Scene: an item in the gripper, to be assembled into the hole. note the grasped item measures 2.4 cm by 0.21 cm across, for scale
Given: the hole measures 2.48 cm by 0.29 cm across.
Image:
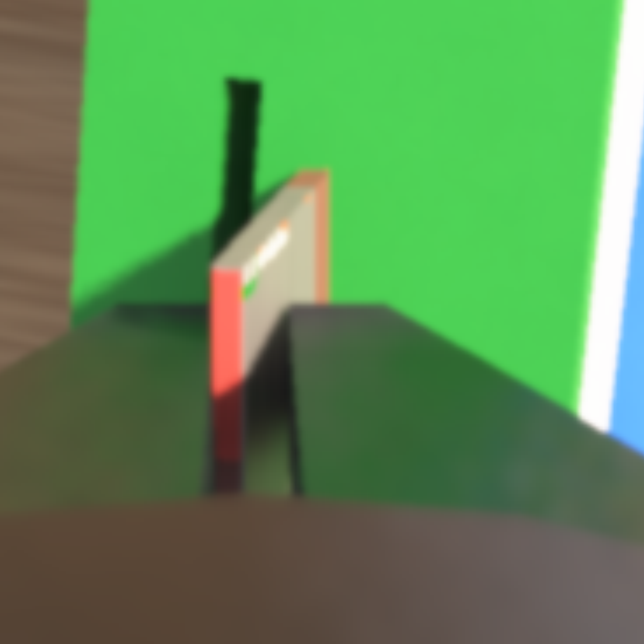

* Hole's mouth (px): (231, 244)
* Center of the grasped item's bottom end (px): (314, 329)
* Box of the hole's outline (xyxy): [199, 76, 263, 407]
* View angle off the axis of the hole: 17°
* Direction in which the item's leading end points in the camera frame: [0.19, -0.24, 0.95]
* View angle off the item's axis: 17°
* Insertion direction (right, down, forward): [0.19, -0.24, 0.95]
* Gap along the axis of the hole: 0.2 mm
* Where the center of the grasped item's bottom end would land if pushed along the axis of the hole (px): (315, 328)

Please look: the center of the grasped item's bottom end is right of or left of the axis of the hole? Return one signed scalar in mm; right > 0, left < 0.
6.3

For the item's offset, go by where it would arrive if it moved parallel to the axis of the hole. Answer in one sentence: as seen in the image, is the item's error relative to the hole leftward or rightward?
Its error is rightward.

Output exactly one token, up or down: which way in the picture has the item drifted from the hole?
down

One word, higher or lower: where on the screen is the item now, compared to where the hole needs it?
lower

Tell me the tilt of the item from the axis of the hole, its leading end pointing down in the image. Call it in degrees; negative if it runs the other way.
0

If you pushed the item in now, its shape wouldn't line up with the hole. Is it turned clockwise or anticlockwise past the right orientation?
It's turned anticlockwise past it.

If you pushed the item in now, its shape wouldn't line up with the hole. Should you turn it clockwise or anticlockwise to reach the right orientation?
Turn it clockwise.
